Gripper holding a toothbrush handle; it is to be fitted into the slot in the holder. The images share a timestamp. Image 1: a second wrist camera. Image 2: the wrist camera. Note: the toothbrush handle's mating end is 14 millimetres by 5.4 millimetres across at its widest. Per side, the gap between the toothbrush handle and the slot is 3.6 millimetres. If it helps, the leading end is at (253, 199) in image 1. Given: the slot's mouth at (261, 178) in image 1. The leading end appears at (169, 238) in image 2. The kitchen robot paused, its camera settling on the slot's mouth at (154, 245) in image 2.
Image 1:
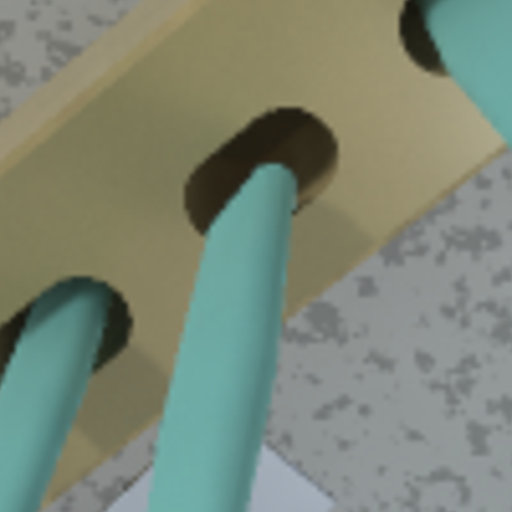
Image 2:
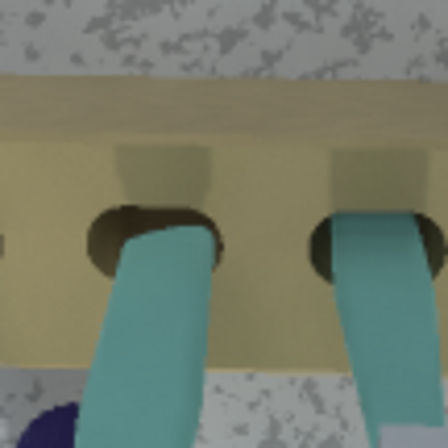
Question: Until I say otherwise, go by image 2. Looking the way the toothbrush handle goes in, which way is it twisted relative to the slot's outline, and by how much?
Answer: Counterclockwise, 12°
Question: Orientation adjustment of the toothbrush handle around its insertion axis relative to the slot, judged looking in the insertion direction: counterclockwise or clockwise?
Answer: clockwise
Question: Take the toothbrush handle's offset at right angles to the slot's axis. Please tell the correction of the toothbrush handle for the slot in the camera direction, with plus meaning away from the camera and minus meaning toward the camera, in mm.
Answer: +2.1 mm
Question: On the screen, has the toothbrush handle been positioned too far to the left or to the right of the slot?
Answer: It has been positioned too far to the right.
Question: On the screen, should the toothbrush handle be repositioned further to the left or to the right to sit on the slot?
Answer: It should be repositioned further to the left.
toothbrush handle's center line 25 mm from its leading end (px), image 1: (238, 280)
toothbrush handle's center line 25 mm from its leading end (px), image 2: (158, 305)
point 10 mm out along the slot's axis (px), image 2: (146, 269)
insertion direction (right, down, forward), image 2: [0.04, -0.37, 0.93]
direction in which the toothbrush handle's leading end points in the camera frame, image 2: [-0.01, -0.39, 0.92]
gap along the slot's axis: 0.5 mm
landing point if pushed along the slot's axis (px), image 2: (170, 237)
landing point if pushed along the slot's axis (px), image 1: (253, 198)
